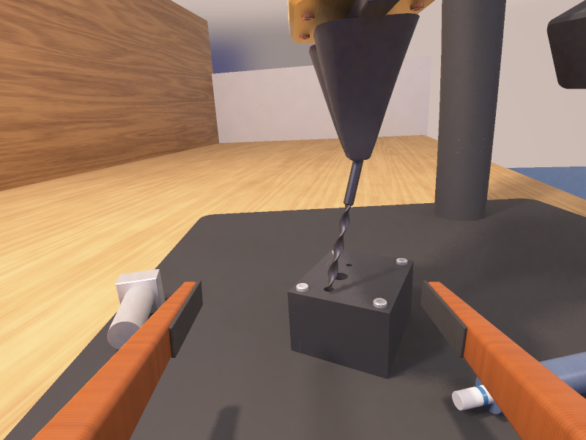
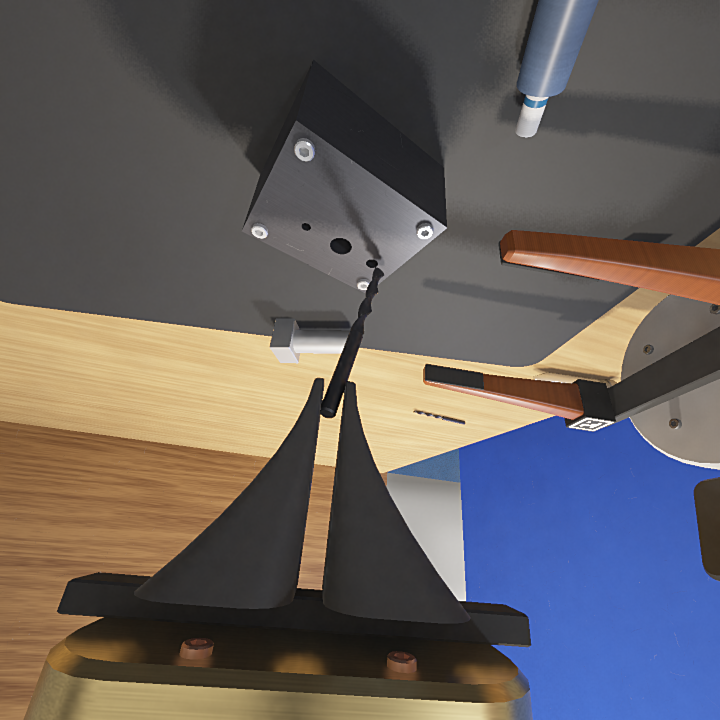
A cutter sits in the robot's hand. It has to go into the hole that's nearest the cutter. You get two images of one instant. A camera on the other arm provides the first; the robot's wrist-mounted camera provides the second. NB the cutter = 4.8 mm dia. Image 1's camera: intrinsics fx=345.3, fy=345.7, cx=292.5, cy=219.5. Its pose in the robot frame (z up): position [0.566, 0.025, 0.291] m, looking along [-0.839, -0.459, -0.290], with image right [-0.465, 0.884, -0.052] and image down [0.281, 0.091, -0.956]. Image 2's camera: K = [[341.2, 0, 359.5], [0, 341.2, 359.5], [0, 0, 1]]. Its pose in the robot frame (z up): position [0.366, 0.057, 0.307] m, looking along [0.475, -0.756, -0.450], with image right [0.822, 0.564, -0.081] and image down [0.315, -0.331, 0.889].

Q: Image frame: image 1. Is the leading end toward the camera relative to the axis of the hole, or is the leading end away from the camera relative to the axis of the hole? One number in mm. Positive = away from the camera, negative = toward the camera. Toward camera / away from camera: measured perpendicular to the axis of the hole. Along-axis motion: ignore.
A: -3.3
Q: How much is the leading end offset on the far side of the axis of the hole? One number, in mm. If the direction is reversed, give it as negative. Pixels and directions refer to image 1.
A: -3.3
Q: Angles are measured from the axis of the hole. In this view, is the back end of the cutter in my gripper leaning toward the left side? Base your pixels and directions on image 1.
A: No
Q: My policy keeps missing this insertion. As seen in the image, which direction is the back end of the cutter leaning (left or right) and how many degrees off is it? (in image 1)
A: Right, 14 degrees
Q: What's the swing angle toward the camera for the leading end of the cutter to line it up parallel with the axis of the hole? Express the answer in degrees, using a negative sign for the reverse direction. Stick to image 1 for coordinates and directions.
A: -13
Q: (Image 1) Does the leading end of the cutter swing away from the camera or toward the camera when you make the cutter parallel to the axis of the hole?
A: Away
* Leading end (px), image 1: (329, 285)
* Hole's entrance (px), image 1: (328, 289)
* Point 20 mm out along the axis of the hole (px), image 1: (327, 251)
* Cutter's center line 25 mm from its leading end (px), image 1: (341, 235)
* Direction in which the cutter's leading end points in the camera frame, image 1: [-0.21, 0.97, 0.10]
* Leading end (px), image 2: (379, 271)
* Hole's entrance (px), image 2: (371, 263)
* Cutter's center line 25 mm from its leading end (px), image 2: (365, 308)
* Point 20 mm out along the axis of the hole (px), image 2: (368, 303)
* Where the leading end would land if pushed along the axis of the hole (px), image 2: (380, 264)
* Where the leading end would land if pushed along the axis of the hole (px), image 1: (329, 292)
